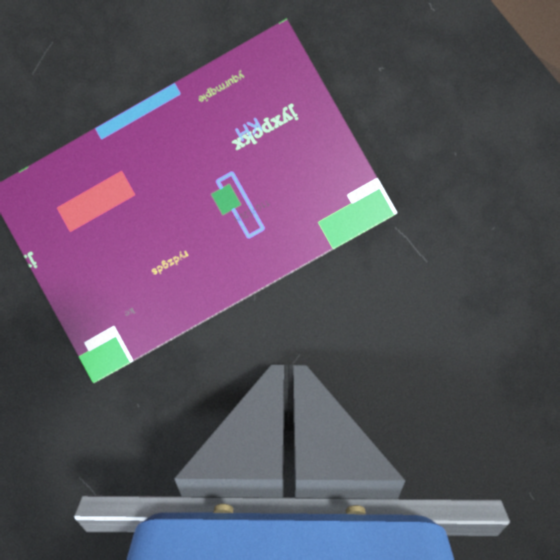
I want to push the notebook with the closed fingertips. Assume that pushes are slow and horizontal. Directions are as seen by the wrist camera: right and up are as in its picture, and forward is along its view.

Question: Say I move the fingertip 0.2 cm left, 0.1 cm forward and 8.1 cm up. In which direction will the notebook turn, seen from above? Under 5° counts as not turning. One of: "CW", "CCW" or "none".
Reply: CCW

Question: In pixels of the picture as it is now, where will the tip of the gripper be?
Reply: (282, 161)

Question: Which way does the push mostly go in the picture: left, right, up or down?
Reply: up

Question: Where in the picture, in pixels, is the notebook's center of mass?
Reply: (193, 204)

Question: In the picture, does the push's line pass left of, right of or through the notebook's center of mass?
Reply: Right of it

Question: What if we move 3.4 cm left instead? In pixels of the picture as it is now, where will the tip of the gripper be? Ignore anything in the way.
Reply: (199, 374)

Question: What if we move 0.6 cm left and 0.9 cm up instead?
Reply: (272, 351)

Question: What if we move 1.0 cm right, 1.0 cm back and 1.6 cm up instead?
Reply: (318, 336)
